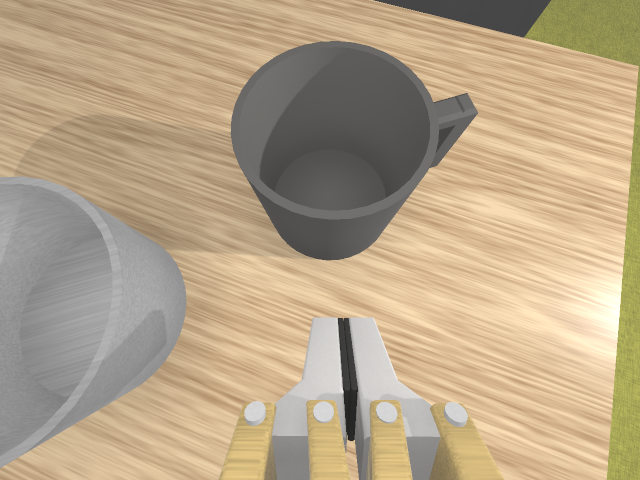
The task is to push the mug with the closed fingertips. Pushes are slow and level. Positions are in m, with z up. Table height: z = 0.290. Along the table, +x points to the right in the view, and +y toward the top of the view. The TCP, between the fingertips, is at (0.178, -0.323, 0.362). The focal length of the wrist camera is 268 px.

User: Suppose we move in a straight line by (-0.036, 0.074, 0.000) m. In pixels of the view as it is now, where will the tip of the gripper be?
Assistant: (255, 159)

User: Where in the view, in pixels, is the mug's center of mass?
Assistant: (340, 175)

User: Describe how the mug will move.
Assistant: It slides, and turns clockwise by about 35° (seen from above).

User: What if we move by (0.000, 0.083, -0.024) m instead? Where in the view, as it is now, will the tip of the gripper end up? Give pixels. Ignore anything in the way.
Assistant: (335, 168)

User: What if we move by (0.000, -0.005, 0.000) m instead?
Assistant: (342, 357)

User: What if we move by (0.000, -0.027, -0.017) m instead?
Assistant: (340, 408)

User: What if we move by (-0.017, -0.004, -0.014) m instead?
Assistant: (297, 348)

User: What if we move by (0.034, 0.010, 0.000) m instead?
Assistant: (433, 311)

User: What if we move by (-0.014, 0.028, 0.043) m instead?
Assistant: (291, 233)

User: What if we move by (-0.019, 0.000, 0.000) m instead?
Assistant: (290, 341)

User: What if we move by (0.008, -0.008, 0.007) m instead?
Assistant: (367, 368)
